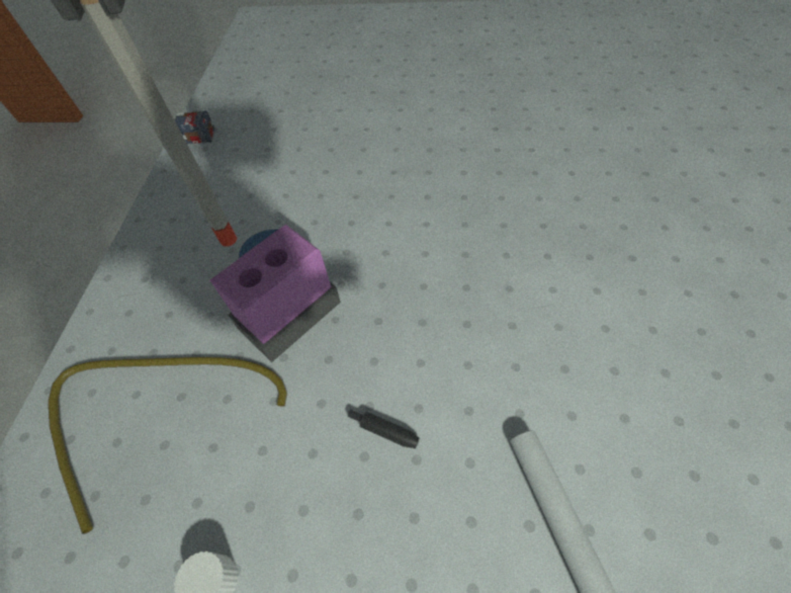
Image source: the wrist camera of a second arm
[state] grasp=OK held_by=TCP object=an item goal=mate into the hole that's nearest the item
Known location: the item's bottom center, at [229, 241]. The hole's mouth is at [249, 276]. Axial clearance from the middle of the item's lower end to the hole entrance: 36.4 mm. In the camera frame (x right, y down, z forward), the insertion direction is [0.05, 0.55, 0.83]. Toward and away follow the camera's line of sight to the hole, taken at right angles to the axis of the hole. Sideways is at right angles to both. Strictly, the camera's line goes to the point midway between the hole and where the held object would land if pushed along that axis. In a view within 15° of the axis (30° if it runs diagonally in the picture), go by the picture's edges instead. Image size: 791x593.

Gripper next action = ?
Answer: It's lined up and straight, so slide it straight in.
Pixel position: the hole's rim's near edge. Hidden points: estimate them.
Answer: [254, 284]
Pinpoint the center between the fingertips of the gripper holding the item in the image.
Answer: [97, 9]
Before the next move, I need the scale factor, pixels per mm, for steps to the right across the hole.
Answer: 1.6
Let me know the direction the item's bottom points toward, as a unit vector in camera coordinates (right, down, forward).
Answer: [0.06, 0.55, 0.83]
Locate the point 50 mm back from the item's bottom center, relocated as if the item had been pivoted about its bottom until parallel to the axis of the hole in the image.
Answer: [191, 172]
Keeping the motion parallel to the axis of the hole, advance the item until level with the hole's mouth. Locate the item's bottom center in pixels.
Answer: [249, 278]
